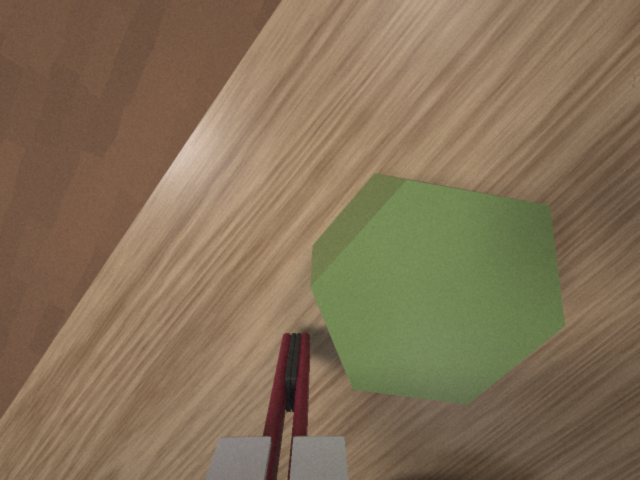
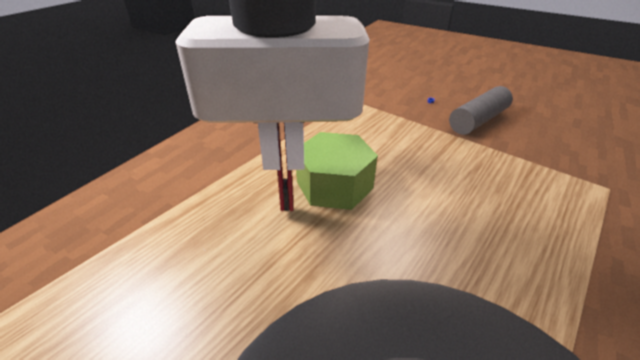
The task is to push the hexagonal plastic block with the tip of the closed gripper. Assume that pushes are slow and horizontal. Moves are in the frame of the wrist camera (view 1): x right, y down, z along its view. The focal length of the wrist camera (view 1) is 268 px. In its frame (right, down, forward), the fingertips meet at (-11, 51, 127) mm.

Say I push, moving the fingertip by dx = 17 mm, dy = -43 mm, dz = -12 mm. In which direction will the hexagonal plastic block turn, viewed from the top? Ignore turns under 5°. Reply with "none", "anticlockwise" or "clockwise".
clockwise
